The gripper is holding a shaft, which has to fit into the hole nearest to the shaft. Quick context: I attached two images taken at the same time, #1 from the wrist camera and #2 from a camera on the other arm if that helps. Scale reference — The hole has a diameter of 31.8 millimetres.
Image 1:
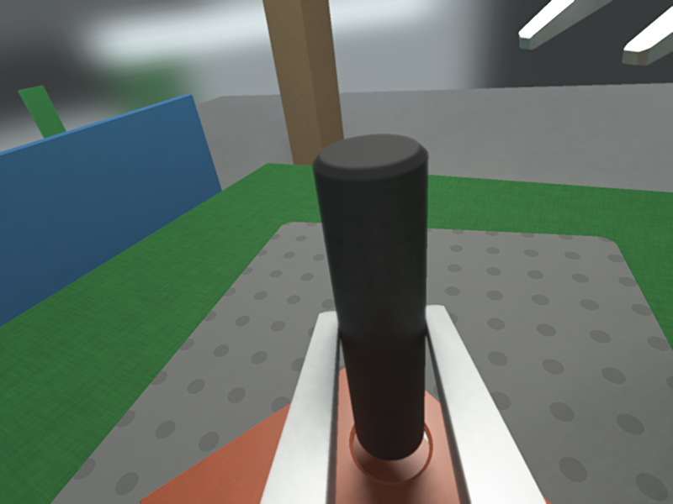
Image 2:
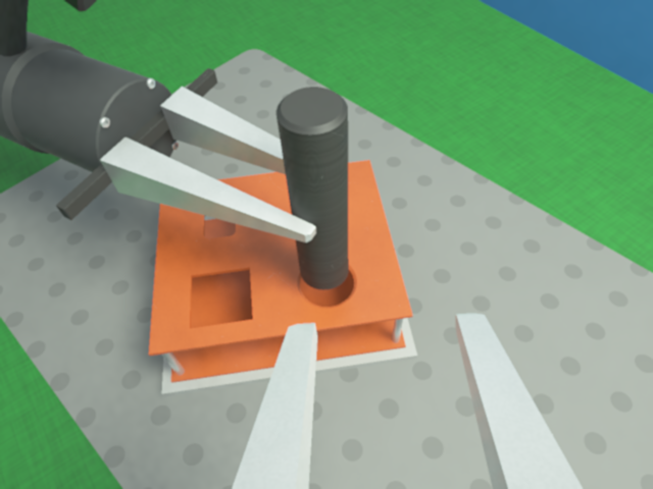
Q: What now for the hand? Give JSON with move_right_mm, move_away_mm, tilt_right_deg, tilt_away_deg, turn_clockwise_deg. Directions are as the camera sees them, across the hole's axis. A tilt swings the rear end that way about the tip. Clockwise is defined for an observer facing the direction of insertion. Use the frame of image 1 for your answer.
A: {"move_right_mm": 0.0, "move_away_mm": 1.2, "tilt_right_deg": 0, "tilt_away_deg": 0, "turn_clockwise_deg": 0}
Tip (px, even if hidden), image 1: [389, 428]
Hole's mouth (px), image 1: [390, 440]
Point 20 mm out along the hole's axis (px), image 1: [388, 412]
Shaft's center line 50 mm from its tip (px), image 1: [383, 342]
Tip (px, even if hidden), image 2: [324, 270]
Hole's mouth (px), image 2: [327, 281]
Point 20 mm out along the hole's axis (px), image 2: [325, 262]
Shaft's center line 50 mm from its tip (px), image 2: [320, 215]
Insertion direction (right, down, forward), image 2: [0.04, 0.58, 0.81]
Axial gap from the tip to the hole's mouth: 11 mm
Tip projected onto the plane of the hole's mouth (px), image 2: [325, 280]
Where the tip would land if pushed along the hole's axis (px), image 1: [390, 443]
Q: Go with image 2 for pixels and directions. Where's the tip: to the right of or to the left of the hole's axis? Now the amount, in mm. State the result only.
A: Left, 1 mm
